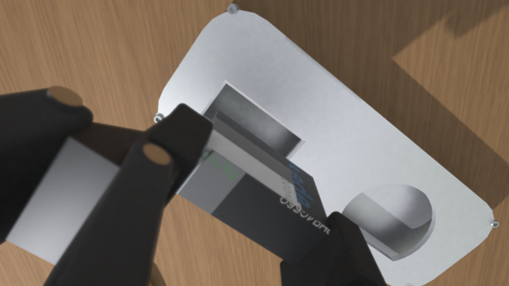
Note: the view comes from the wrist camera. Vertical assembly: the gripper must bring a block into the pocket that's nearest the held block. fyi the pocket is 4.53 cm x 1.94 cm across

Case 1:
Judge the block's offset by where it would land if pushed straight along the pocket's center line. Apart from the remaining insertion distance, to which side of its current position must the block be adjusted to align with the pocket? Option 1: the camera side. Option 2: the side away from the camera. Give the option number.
2
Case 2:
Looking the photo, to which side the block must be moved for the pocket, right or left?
Left
